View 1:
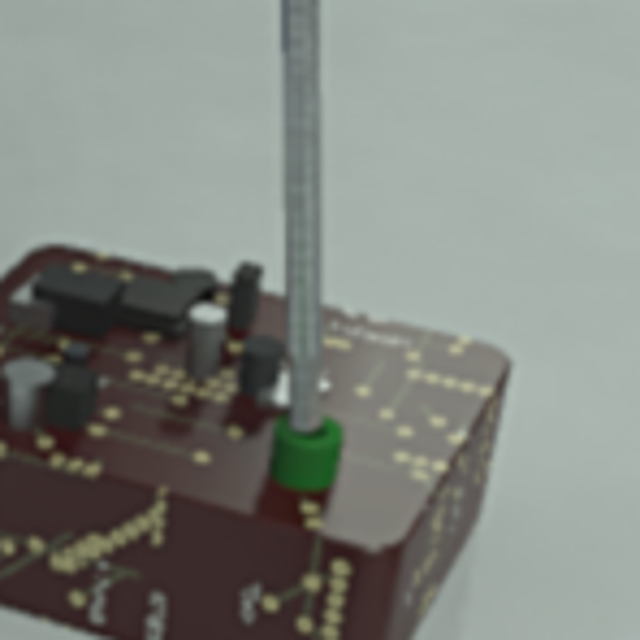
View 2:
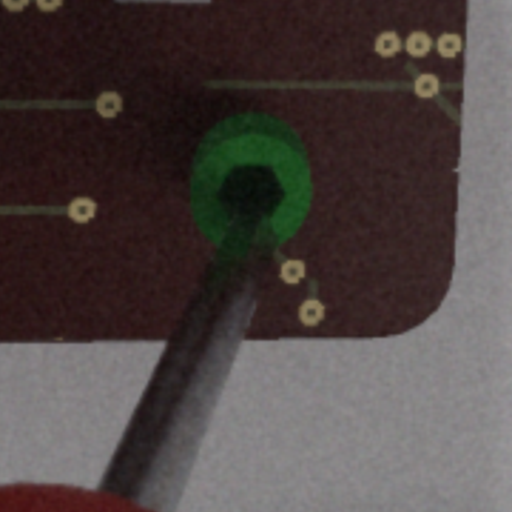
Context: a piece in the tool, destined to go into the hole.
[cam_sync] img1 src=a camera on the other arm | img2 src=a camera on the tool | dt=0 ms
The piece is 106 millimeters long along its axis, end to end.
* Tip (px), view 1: [304, 425]
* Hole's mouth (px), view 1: [309, 429]
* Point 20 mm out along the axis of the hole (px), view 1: [331, 281]
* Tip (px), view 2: [250, 238]
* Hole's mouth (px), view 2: [251, 194]
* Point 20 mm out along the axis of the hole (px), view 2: [253, 290]
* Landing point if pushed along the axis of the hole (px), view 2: [250, 229]
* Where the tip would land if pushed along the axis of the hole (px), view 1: [302, 438]

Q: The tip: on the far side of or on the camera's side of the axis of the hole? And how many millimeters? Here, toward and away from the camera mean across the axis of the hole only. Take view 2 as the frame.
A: Far side, 2.5 mm

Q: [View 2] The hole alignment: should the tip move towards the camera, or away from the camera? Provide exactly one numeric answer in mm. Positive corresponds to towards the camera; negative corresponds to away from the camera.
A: 2.5

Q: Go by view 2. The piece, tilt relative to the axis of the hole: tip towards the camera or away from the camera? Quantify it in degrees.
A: Away, 1°

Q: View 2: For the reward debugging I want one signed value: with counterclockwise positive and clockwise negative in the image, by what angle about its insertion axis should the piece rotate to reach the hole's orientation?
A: -4°

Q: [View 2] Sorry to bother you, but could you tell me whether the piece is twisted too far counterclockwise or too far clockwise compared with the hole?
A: Counterclockwise

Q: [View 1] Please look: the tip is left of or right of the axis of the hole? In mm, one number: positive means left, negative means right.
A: 0.6

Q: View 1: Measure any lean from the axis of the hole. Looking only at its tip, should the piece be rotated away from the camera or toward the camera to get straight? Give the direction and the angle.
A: Away from the camera, 2°

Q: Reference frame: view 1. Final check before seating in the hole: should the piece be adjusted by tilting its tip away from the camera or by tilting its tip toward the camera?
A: It should be adjusted by tilting its tip 2° away from the camera.
